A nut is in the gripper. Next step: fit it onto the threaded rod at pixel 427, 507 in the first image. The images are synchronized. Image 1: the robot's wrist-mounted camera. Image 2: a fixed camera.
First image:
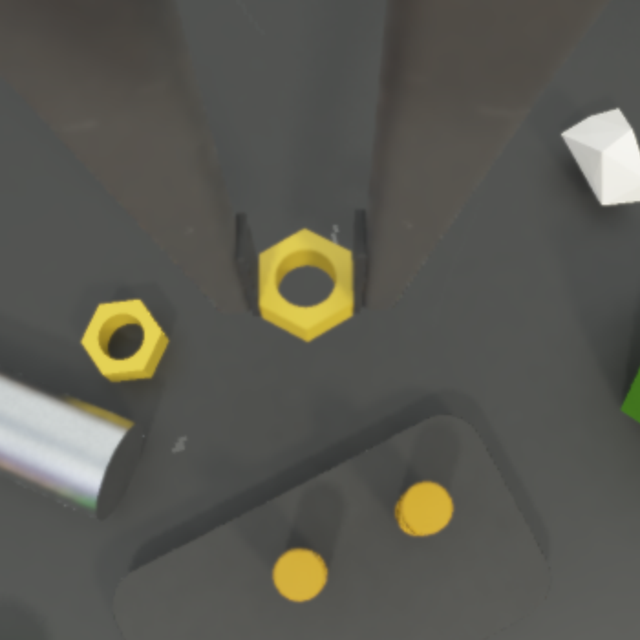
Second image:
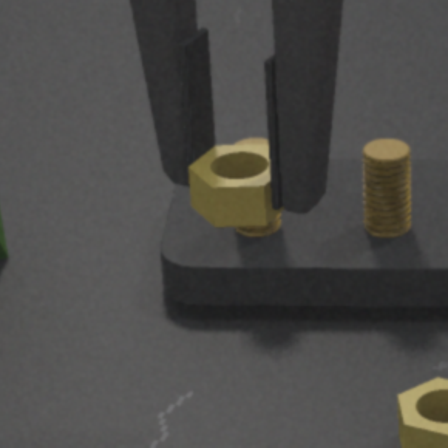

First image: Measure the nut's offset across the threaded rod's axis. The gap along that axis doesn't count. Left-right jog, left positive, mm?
-18 mm
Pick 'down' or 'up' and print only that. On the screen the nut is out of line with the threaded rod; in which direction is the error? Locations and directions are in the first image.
up
